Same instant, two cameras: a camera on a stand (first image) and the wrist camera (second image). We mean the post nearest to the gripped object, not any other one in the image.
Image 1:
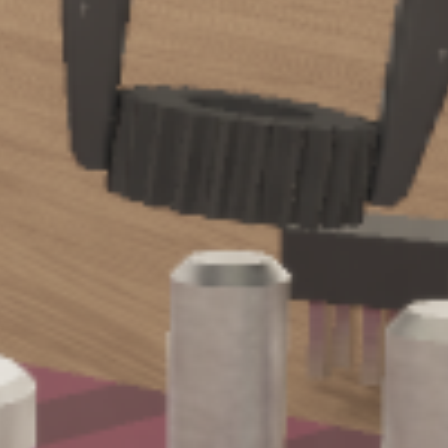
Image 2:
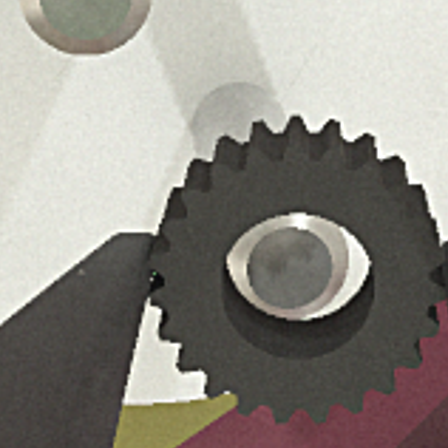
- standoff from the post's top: 6 mm
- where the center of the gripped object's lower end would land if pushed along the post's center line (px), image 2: (290, 231)
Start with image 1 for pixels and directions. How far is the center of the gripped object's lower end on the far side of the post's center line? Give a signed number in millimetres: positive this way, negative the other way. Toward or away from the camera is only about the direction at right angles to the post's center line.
-4
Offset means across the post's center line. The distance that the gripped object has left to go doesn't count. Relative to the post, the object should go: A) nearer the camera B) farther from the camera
B
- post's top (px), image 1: (230, 257)
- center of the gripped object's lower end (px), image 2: (298, 251)
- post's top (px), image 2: (289, 268)
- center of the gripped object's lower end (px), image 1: (233, 203)
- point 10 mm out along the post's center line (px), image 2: (302, 301)
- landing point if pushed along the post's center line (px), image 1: (232, 264)
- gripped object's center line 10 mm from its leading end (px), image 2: (297, 286)
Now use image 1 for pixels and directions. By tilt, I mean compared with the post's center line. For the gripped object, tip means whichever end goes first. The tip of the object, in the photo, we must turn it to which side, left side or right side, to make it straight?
right
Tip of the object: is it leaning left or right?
Left.
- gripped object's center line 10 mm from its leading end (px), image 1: (247, 108)
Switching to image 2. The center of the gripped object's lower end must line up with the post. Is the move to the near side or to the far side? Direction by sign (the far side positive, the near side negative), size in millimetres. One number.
4
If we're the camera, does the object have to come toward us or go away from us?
away from us
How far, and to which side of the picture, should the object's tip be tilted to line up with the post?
7° to the left
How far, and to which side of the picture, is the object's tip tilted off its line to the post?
7° to the right
